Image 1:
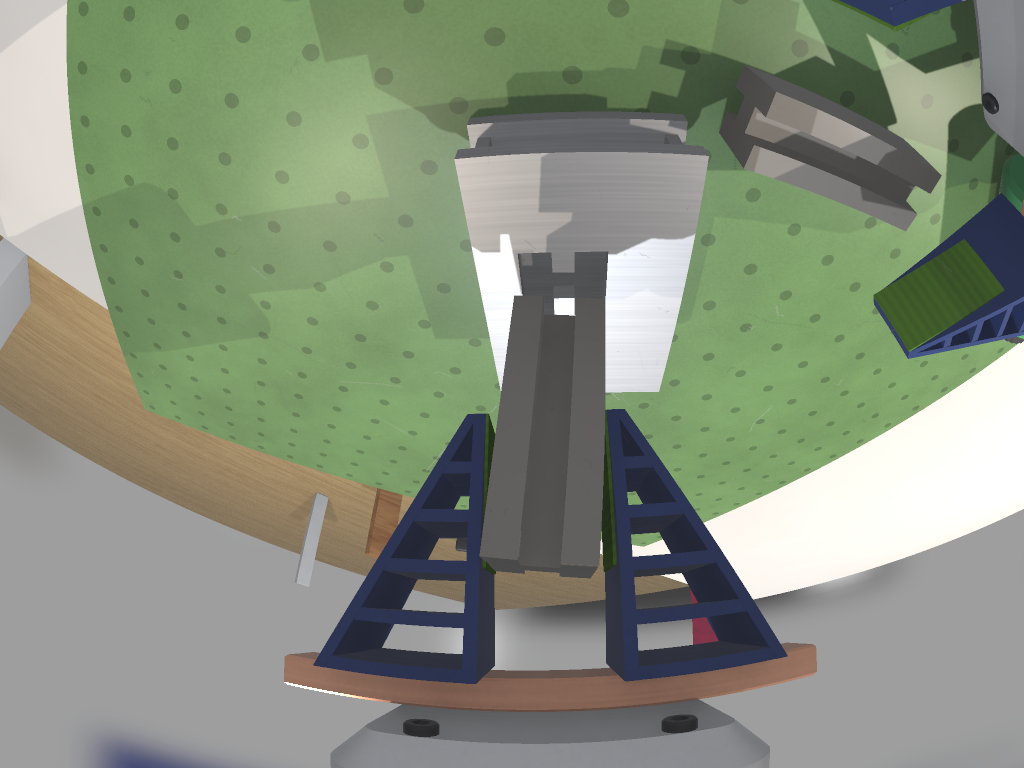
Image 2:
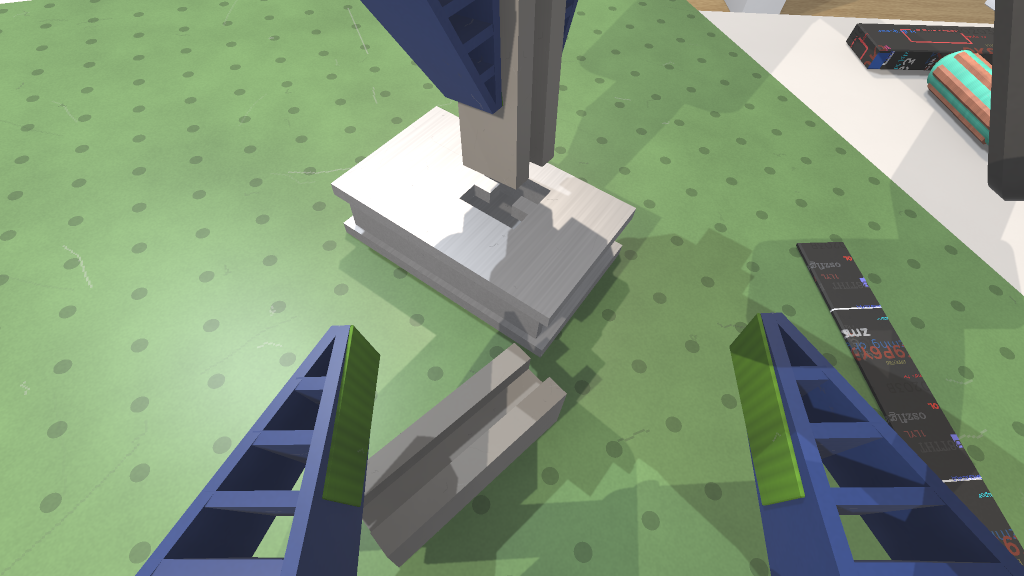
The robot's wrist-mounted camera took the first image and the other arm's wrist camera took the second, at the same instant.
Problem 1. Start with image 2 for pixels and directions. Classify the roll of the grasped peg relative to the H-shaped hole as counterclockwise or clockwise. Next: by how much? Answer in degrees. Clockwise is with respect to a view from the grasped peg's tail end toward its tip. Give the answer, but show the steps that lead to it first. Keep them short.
Across its tip, its midline runs from (483, 149) to (535, 172)
Matched to the H-shaped hole, that would run from (482, 150) to (535, 172)
So it's rolled about 1° clockwise
Final answer: 1° clockwise

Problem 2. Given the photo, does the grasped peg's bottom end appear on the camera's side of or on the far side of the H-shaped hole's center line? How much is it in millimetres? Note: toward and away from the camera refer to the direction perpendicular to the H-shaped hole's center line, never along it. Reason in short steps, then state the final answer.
Image 2: tip at (508, 161), H-shaped hole at (505, 194)
Image 1: tip at (559, 324), H-shaped hole at (563, 285)
Let g be the gap along the axis, d the offset away from image 2's camera, and s the offset to the right in image 2
s ≈ 0.2 mm
In image 2 it looks 9.5 mm out along the axis: 0.71 g + 0.7 d = 9.5
In image 1 it looks -1.1 mm across the axis (right is positive): -0.84 d - 0.54 s = -1.1
Solving: g = 12.2 mm, d = 1.2 mm
Final answer: 1.2 mm to the far side

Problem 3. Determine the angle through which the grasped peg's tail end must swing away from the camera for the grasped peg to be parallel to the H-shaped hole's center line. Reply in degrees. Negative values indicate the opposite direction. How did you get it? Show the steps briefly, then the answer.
If it were straight, the grasped peg would be seen about 49° from end-on
It's seen about 55° from end-on
Its tail end leans 55 - 49 = 6° away from the camera, so its tip points towards the camera
Final answer: -6
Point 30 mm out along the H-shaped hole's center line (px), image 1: (565, 389)
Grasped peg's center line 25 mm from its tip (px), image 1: (552, 428)
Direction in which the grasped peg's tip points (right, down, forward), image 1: [0.11, -0.87, 0.49]
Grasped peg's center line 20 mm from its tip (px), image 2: (508, 95)
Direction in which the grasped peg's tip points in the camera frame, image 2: [-0.01, 0.65, 0.76]
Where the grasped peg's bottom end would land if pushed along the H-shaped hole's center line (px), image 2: (506, 191)
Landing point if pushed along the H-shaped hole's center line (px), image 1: (559, 286)

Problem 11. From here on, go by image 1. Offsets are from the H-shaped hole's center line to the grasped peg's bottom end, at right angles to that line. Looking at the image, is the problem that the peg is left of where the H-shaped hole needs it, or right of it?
It's left of it.

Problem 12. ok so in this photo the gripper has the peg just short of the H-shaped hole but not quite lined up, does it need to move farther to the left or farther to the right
farther to the right
